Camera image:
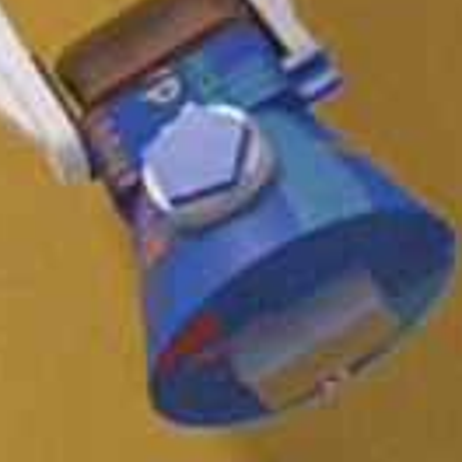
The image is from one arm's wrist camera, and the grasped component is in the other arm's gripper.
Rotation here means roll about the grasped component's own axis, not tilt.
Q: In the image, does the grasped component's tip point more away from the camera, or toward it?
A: toward
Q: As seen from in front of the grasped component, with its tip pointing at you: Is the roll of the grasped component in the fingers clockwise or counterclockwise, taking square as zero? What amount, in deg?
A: counterclockwise, 19.1 degrees
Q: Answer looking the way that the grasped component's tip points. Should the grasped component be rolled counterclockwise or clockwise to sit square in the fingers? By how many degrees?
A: counterclockwise, 19.1 degrees
